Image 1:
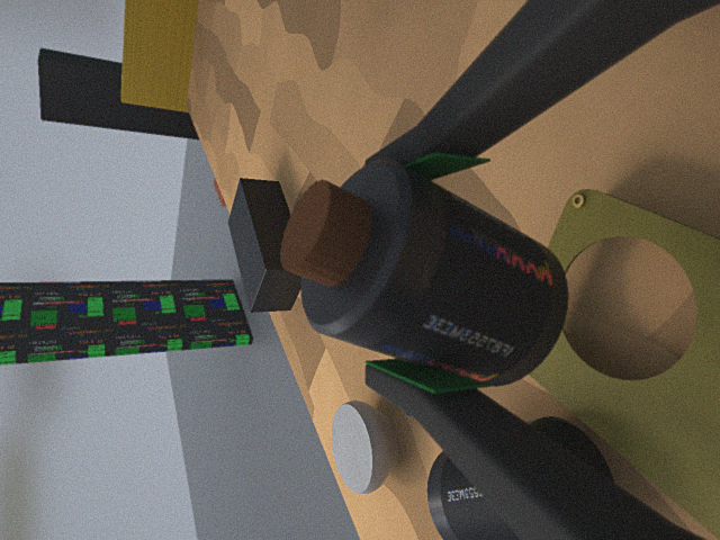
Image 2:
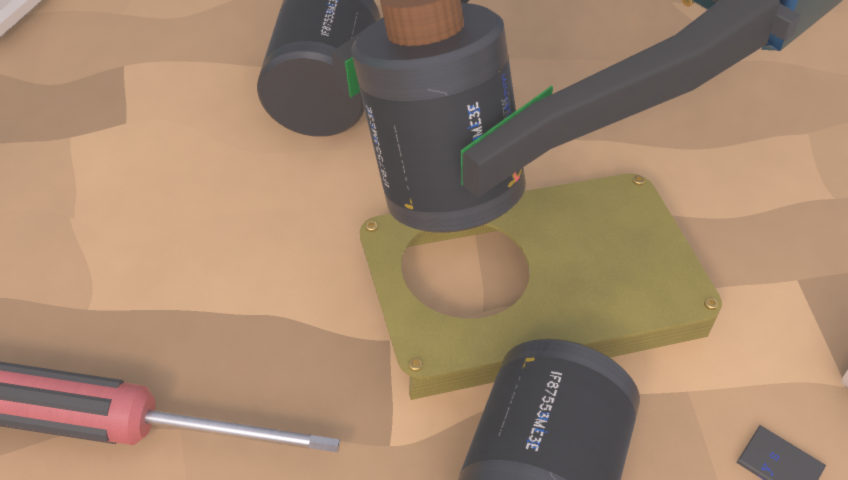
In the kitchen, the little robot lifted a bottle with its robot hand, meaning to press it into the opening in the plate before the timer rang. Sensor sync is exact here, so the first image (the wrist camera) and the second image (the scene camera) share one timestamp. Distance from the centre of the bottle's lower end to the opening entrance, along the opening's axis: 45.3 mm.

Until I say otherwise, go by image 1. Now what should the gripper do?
Swing the bottle's back end 20° down in the image and 3° away from the camera, pivoting on its leading end. Shift the bottle 1 mm down in the image and 9 mm toward the camera. Then slide it straight in.
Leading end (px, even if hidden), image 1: (503, 311)
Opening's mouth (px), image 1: (618, 307)
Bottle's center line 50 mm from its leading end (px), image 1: (379, 257)
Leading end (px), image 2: (456, 196)
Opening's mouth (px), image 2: (465, 266)
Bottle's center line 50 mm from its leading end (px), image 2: (432, 63)
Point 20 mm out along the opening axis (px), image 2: (469, 232)
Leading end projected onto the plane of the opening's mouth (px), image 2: (448, 278)
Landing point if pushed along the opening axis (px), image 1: (593, 306)

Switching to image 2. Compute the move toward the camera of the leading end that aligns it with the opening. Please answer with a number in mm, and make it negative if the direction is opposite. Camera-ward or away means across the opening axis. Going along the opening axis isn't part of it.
-7

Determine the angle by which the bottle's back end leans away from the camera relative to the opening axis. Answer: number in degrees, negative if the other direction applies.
14

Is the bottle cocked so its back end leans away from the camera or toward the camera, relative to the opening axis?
Away
